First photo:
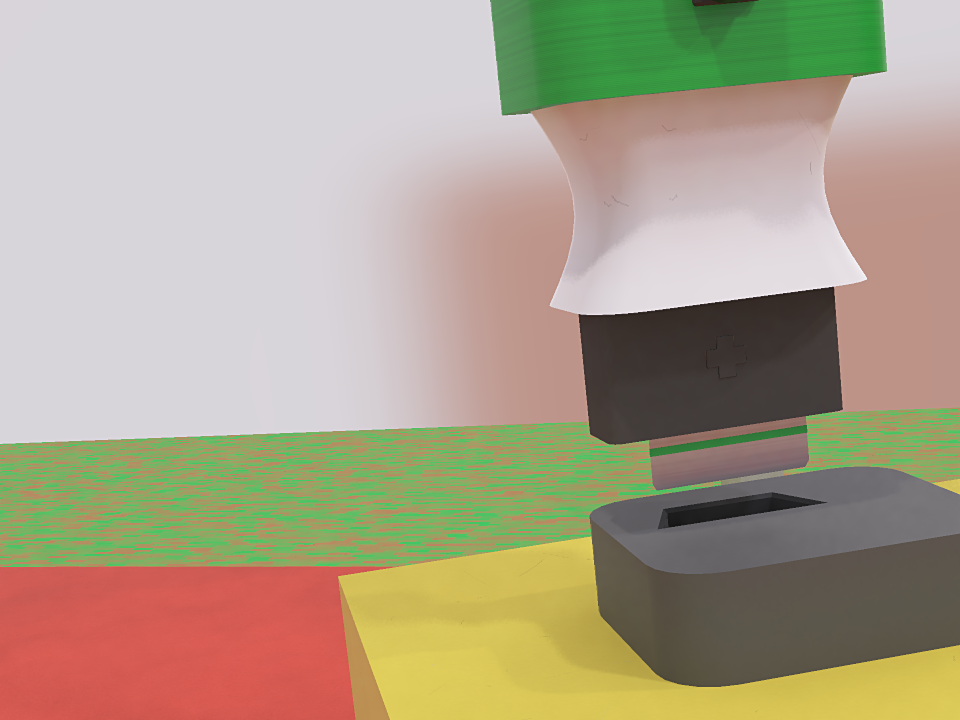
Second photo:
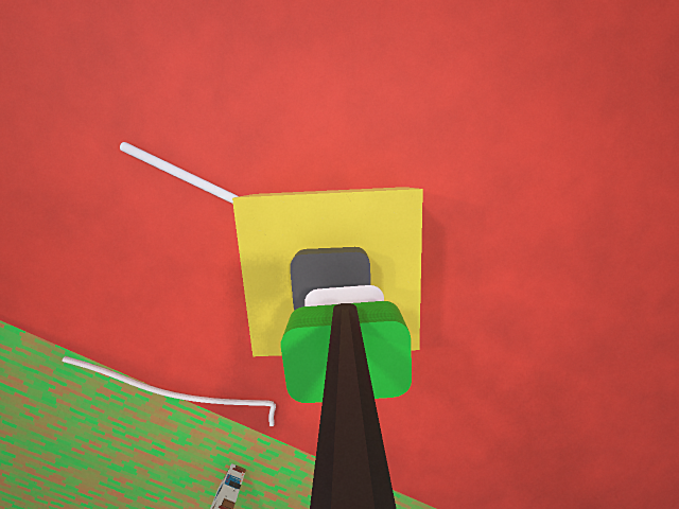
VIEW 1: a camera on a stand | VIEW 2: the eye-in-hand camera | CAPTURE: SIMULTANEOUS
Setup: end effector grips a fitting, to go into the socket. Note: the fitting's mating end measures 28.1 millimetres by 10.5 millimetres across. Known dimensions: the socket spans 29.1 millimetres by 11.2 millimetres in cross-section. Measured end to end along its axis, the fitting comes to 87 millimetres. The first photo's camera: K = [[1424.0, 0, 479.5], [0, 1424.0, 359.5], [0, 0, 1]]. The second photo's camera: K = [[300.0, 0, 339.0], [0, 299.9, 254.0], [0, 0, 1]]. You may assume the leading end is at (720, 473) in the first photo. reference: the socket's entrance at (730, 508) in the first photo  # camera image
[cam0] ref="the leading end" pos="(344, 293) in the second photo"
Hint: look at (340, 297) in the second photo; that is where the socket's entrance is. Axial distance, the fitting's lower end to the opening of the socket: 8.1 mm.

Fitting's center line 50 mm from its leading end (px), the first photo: (695, 180)
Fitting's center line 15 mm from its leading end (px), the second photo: (344, 301)
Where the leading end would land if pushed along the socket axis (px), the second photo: (344, 289)
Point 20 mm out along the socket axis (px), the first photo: (721, 396)

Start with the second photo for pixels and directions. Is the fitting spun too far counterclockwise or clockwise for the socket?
Counterclockwise

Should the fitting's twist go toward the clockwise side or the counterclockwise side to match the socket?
clockwise

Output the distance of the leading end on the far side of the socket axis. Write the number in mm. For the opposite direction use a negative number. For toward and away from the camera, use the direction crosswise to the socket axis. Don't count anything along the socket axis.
-6.3

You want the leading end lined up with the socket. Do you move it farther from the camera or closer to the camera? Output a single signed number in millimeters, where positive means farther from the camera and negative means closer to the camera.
+6.3
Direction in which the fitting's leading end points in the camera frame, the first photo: [0.10, 0.99, 0.14]
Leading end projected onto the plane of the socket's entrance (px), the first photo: (724, 518)
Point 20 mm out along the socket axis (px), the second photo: (340, 308)

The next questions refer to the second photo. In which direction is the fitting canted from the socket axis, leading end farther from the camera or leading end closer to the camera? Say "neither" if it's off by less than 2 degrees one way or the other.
neither

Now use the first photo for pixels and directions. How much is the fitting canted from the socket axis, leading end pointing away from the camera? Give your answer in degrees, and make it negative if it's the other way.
0

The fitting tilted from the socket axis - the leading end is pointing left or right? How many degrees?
0 degrees
